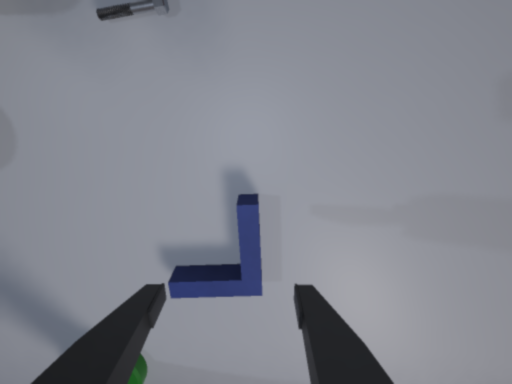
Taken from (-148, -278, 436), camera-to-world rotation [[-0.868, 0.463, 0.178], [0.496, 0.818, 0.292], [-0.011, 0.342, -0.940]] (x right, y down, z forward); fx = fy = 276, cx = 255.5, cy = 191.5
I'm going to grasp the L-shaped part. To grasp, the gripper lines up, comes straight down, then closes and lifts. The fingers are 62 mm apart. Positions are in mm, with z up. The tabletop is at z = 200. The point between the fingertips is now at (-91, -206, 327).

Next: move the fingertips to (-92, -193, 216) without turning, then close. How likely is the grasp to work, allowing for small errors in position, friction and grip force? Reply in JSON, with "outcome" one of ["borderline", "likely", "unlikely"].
{"outcome": "likely"}

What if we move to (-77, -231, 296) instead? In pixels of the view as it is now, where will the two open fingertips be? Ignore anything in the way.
(138, 233) and (245, 233)

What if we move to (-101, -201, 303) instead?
(198, 261) and (308, 261)
